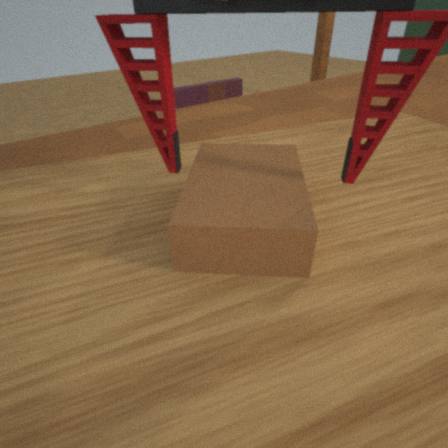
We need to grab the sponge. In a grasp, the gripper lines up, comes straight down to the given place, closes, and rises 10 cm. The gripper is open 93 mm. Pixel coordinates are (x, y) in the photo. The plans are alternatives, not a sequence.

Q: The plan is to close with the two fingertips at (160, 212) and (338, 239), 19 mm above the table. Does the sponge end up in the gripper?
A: Yes.

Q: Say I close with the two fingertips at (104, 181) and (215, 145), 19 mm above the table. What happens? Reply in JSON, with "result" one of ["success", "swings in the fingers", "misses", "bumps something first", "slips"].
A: {"result": "misses"}

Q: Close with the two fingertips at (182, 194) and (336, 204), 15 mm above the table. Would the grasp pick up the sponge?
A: Yes

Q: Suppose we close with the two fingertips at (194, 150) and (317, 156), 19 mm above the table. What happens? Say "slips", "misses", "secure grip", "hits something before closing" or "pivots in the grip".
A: misses

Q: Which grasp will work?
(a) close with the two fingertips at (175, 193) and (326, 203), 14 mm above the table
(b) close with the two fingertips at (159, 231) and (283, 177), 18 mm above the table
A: (a)

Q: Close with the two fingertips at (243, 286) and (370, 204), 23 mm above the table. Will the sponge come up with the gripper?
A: No
